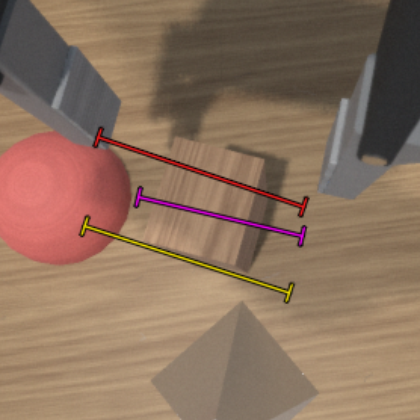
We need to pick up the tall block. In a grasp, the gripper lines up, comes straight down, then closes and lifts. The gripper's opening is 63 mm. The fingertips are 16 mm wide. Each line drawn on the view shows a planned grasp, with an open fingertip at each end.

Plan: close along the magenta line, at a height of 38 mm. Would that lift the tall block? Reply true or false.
true
